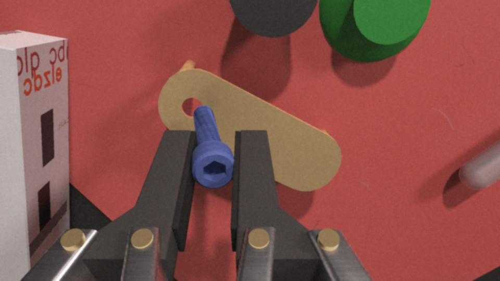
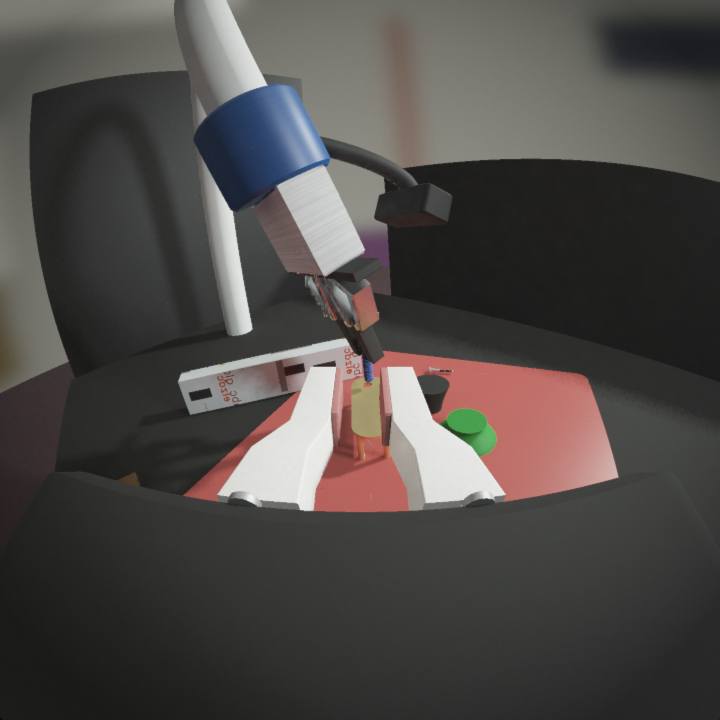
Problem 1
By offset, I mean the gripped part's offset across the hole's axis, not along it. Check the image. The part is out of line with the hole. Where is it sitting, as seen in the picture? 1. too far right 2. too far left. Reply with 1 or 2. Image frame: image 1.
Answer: 1

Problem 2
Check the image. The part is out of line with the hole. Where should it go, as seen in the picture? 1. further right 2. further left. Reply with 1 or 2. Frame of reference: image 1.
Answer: 2

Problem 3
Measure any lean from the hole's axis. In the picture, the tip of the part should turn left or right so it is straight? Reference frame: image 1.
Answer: right

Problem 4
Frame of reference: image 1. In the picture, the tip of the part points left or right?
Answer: left

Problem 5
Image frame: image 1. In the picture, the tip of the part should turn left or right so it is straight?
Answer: right

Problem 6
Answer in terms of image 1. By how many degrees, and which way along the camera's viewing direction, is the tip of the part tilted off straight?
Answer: 3° toward the camera

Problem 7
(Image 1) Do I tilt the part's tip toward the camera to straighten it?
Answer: No.

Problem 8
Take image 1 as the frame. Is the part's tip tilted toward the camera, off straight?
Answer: Yes.
